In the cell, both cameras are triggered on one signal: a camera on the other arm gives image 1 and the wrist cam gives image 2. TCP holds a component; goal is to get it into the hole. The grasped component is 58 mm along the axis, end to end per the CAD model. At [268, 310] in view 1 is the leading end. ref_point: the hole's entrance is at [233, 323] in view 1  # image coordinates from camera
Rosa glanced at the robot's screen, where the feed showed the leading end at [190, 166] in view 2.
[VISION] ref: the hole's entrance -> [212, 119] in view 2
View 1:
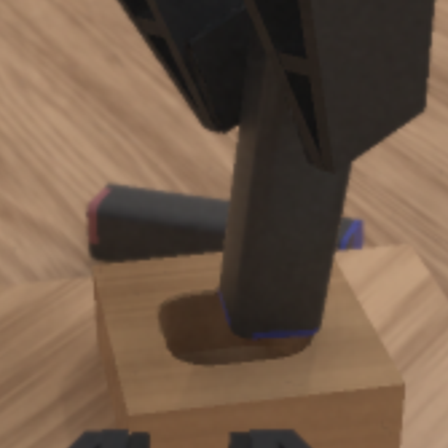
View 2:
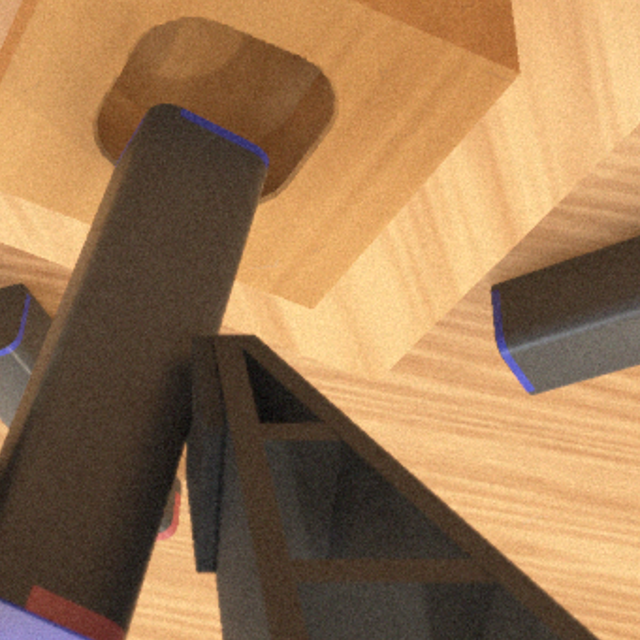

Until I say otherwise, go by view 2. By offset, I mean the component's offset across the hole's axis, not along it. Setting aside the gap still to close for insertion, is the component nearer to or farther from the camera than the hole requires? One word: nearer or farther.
farther

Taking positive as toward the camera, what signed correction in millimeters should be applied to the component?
+5.3 mm

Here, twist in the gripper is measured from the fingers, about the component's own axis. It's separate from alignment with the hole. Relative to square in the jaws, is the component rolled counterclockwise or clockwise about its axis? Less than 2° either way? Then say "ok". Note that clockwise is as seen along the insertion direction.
Clockwise

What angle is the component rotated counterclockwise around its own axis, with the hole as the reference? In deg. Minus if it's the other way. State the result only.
1

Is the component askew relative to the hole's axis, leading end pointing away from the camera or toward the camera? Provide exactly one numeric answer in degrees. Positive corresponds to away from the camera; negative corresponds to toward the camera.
-2
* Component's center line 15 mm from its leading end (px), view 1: [281, 227]
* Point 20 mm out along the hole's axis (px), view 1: [232, 203]
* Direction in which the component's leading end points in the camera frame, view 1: [-0.07, 0.73, 0.68]
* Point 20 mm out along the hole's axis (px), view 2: [198, 258]
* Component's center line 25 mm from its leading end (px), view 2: [128, 343]
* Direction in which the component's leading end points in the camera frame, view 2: [0.30, -0.76, 0.58]
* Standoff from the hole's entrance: 1.5 mm
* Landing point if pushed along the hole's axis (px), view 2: [191, 156]
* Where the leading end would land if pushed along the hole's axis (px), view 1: [268, 318]
